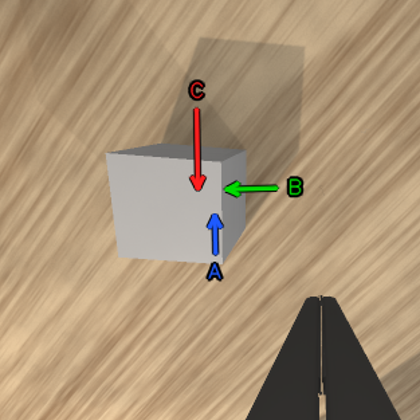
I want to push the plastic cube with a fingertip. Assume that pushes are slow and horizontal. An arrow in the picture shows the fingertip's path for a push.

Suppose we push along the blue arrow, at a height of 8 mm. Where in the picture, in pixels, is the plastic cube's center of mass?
(188, 198)

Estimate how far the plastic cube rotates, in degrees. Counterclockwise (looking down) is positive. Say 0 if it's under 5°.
6
